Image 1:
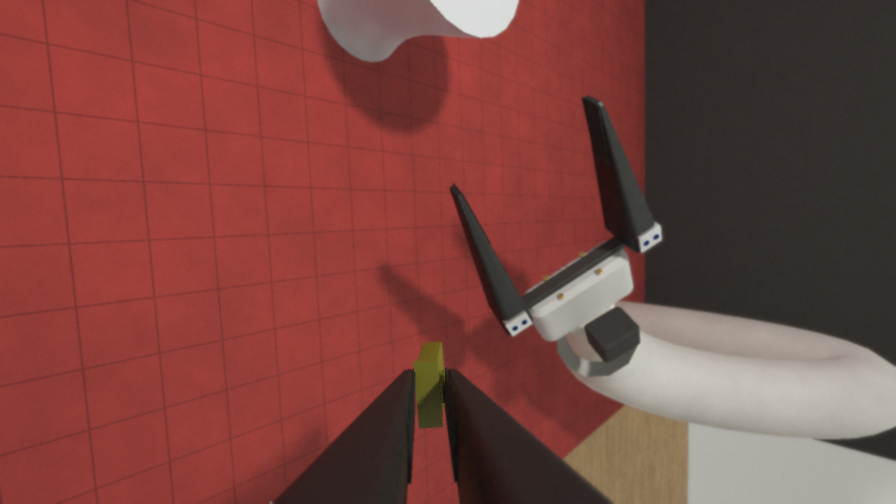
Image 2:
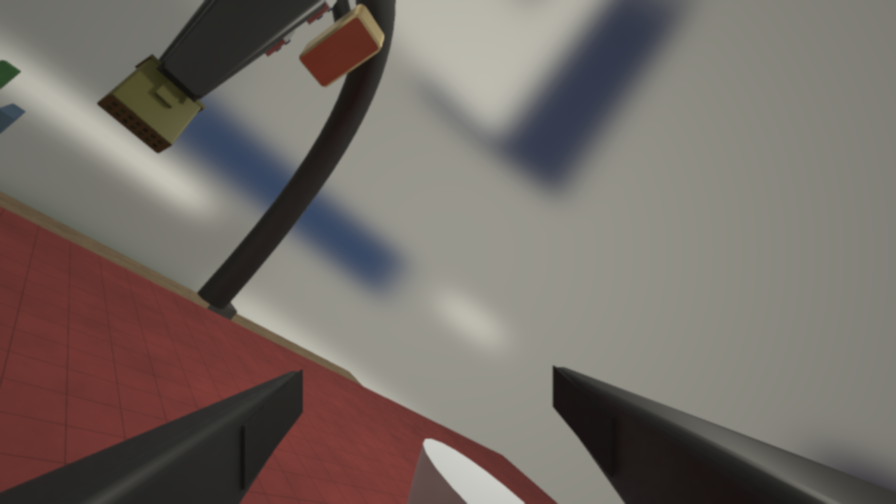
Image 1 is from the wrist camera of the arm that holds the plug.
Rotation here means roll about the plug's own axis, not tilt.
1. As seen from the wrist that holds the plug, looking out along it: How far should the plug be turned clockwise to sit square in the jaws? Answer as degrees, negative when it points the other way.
5
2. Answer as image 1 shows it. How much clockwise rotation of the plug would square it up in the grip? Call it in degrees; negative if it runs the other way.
5
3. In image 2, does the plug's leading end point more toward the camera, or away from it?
Toward
